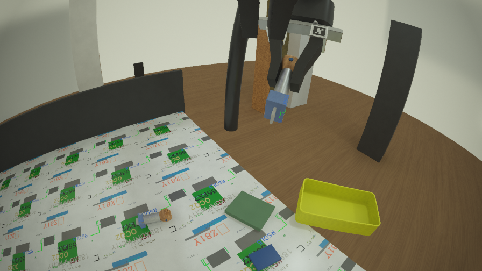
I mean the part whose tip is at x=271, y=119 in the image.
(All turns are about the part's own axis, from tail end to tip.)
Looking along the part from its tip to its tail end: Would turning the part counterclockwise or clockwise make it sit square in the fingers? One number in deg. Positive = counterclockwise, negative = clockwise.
+8
